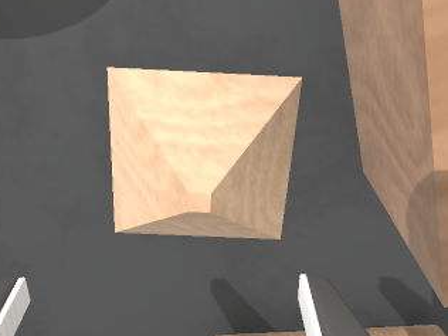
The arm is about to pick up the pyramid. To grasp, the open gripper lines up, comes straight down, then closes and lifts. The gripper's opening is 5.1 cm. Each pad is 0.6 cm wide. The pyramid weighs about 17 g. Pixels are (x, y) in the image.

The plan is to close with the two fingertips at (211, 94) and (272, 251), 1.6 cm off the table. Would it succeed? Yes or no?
No
